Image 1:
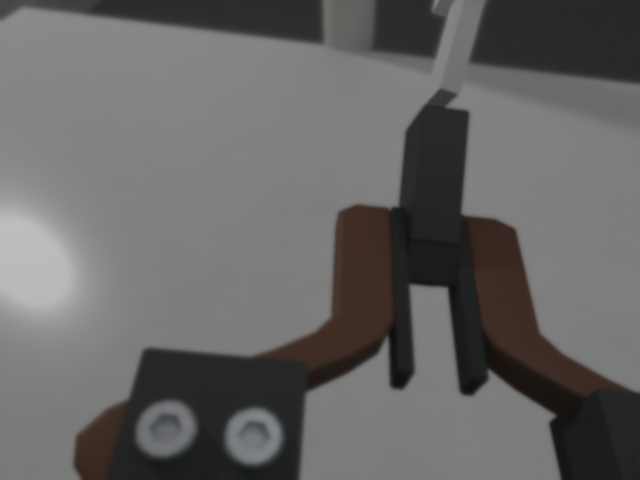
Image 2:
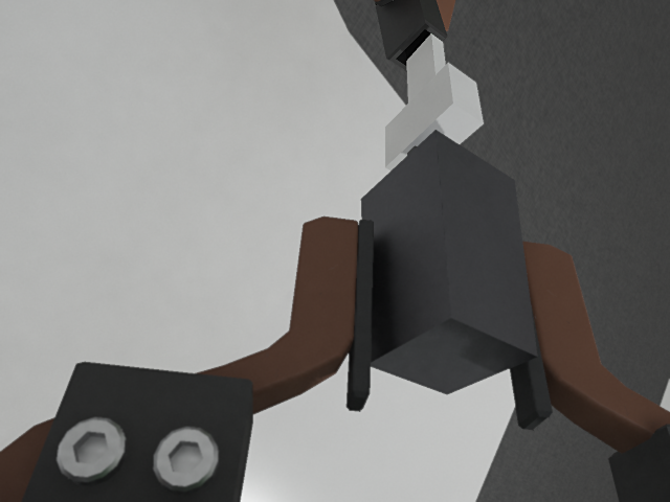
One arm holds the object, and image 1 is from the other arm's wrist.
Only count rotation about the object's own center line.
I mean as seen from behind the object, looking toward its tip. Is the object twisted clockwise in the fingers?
yes

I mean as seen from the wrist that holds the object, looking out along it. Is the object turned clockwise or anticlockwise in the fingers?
clockwise

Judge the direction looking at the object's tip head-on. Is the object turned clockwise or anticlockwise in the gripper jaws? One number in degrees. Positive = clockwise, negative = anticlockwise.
-27

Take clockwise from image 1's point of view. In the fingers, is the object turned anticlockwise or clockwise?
anticlockwise
